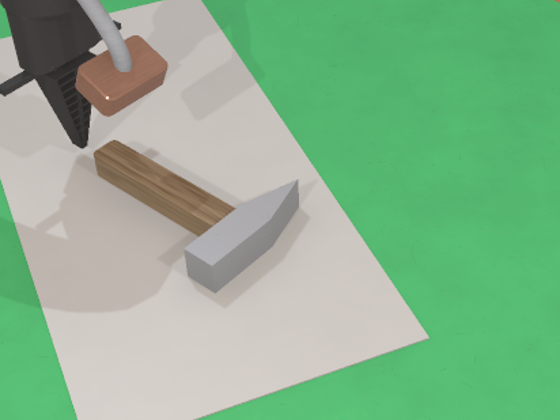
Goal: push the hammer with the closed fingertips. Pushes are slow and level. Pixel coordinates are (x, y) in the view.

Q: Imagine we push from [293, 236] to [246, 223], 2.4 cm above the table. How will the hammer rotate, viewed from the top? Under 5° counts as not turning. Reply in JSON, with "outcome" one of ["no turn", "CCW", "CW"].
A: {"outcome": "CCW"}
